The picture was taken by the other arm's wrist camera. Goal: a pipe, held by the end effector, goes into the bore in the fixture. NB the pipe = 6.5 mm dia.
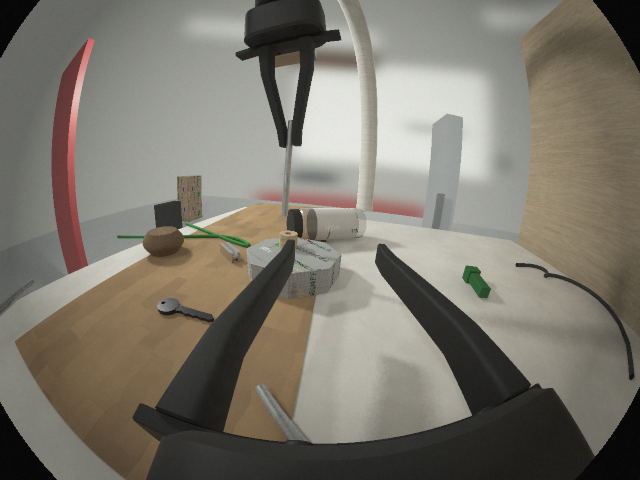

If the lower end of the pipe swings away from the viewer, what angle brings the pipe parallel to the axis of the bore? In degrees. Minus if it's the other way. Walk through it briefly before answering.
If it were straight, the pipe would be seen about 78° from end-on
It's seen about 80° from end-on
Its back end leans 80 - 78 = 2° away from the viewer, so its lower end points toward the viewer
Final answer: 2
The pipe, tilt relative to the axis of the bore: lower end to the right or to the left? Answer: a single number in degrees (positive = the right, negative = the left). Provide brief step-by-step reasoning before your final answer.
Lower end at x=284, y=215
50 mm back along its center line: x=287, y=165
If it were straight, that would be at x=286, y=165
The difference has a component of 0.8 px to the right
At about 1.02 px/mm, that's 0.8 / 1.02 = 0.8 mm
Its back end leans asin(0.8 / 50) = 1° that way, so its lower end points to the left
Final answer: -1
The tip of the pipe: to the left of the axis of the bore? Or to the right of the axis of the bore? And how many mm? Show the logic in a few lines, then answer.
Lower end at x=284, y=215, bore at x=288, y=233
Gap along the axis ≈ 17.8 mm
Pushed straight in, it lands at x=284, y=232
Its miss has a component of 4.3 px to the left
Scale that way ≈ 0.97 px/mm
Offset = 4.3 / 0.97 = 4.4 mm
Final answer: 4.4 mm left
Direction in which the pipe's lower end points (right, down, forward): [-0.08, 0.97, 0.23]
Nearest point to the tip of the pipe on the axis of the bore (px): x=289, y=216
